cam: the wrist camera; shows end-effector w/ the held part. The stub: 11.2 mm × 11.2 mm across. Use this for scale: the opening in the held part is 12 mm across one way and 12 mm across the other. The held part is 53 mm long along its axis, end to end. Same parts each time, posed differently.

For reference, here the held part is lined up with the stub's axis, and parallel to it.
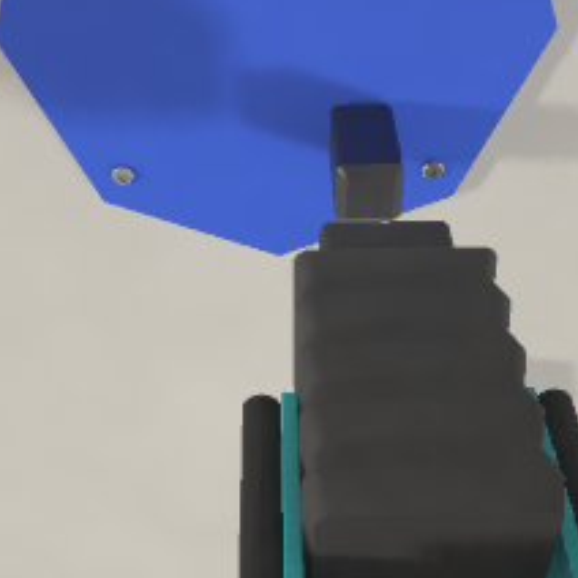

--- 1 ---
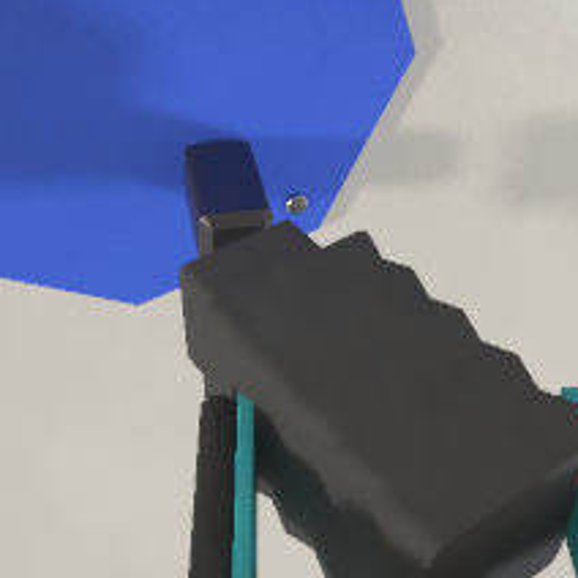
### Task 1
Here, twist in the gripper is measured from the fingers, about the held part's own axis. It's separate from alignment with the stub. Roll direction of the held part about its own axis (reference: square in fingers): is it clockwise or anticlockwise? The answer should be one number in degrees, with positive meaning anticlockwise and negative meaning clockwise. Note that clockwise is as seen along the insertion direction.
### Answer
-1
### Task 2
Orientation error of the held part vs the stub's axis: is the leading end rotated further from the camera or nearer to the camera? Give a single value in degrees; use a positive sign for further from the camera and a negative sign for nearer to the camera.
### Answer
-6
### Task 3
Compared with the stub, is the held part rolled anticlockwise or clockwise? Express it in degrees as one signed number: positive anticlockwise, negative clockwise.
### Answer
+3
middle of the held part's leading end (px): (237, 289)
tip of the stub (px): (238, 248)
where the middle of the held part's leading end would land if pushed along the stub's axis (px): (227, 250)
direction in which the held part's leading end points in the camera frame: [-0.58, -0.57, 0.58]

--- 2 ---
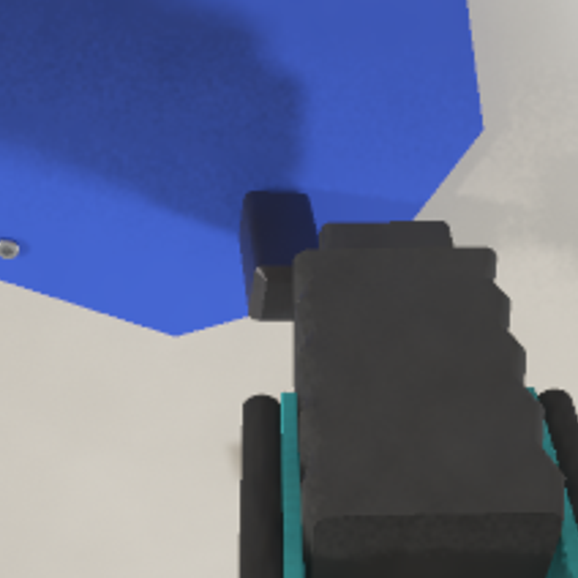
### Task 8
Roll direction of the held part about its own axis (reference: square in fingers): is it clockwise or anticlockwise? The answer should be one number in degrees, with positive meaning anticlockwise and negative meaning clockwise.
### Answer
0
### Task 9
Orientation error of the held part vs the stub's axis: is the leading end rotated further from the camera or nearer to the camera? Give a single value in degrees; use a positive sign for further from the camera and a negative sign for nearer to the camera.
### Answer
+2
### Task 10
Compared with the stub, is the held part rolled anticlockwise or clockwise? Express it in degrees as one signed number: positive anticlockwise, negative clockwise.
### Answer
+8
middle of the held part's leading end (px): (380, 271)
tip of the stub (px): (288, 301)
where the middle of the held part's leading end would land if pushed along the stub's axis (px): (379, 266)
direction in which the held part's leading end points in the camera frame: [-0.01, -0.67, 0.74]

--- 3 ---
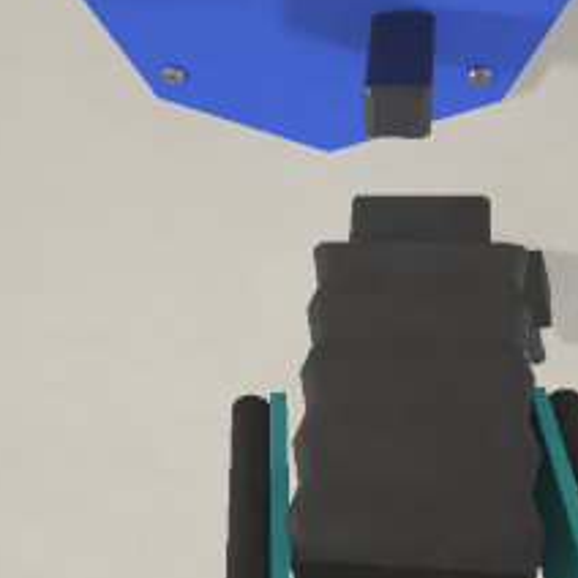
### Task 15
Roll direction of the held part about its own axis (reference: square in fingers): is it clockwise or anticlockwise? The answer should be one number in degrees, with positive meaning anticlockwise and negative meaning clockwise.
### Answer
+6
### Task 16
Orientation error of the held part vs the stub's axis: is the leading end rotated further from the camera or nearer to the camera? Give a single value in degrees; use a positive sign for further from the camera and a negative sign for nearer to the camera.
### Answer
-1
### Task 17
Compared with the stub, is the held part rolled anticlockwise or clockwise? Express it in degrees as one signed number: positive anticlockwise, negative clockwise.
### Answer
+1
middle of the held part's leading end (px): (419, 237)
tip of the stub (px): (396, 119)
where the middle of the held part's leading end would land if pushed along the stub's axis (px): (426, 102)
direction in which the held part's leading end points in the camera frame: [0.10, -0.82, 0.56]

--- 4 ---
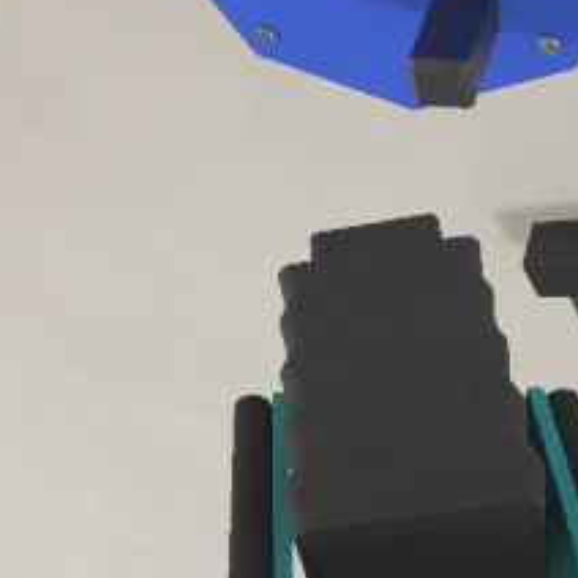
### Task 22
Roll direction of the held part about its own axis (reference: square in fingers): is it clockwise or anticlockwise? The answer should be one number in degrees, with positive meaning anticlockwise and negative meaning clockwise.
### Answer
+11
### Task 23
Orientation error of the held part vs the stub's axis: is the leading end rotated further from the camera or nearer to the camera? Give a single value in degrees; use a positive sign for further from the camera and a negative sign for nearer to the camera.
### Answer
+22
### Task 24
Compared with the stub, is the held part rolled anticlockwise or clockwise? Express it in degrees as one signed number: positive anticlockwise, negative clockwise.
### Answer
-1
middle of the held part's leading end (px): (380, 271)
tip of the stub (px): (438, 90)
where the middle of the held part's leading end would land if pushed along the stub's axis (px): (449, 75)
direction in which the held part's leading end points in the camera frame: [-0.01, -0.67, 0.74]
